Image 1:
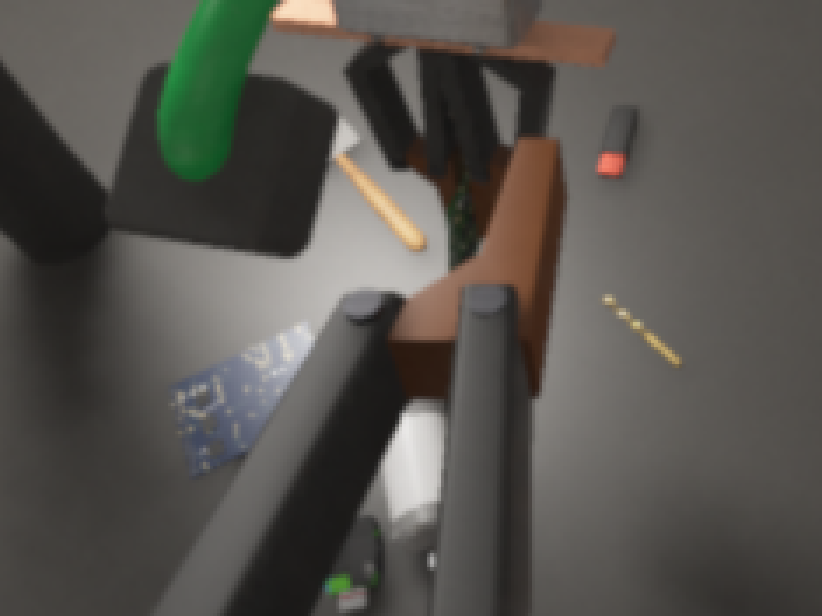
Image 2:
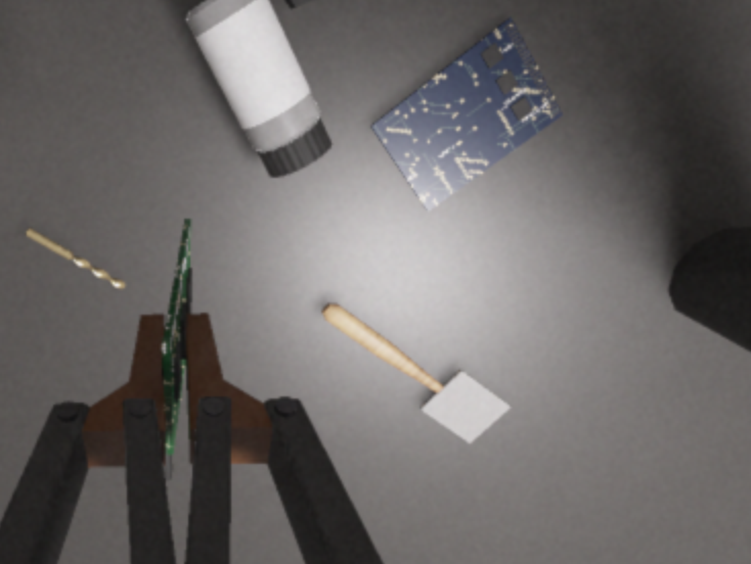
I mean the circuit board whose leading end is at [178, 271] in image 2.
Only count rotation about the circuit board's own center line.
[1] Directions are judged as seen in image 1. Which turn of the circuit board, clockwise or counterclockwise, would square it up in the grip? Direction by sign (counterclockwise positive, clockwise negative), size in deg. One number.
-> 7
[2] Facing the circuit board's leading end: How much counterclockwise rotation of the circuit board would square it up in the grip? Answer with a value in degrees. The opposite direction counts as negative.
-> 7
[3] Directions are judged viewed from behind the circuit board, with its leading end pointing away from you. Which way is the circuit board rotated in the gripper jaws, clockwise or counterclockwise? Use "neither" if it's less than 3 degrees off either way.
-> counterclockwise
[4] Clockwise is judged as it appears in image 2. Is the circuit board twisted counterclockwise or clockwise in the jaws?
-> clockwise
